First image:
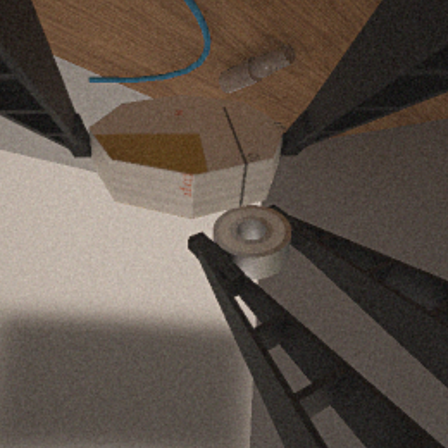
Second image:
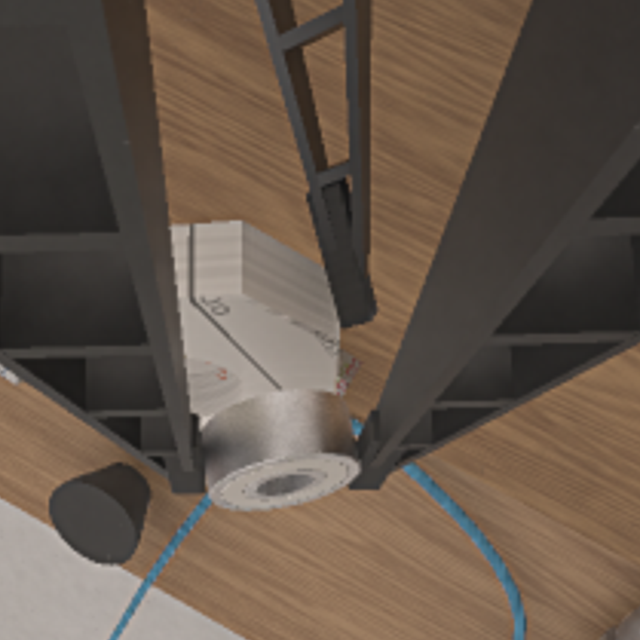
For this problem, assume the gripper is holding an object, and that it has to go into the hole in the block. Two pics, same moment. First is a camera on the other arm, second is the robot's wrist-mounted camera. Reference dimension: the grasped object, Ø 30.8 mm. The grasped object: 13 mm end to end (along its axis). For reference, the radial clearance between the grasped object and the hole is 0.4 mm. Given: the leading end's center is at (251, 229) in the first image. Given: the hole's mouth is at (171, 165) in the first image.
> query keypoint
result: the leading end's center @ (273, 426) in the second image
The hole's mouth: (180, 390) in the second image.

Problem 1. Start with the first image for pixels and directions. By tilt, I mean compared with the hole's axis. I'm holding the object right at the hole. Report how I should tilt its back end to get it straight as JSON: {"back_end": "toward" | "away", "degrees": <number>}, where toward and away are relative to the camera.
{"back_end": "toward", "degrees": 6}
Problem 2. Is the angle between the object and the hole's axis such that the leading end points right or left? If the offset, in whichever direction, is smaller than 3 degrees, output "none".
Left
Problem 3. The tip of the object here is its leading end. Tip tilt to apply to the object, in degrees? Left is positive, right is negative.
-7°
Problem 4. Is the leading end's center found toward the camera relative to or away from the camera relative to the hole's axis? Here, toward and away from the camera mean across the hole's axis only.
Toward
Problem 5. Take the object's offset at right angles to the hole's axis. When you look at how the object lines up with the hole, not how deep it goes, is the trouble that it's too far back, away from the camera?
No
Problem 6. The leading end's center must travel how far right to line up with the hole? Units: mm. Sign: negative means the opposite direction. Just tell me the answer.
-33.6
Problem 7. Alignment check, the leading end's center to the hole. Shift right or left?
Left
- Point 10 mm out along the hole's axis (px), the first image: (171, 187)
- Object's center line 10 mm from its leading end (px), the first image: (251, 247)
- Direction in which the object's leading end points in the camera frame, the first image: [-0.15, -0.75, -0.65]
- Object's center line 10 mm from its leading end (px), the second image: (282, 472)
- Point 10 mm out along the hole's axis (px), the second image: (179, 428)
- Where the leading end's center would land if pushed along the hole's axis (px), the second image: (272, 328)
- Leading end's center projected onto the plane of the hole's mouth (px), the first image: (258, 182)
